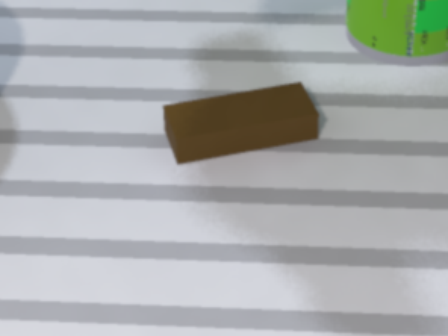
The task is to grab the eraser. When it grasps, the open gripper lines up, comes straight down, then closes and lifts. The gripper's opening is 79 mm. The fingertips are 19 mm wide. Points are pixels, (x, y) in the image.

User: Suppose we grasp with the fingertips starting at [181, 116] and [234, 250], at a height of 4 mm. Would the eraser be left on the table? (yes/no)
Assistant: no
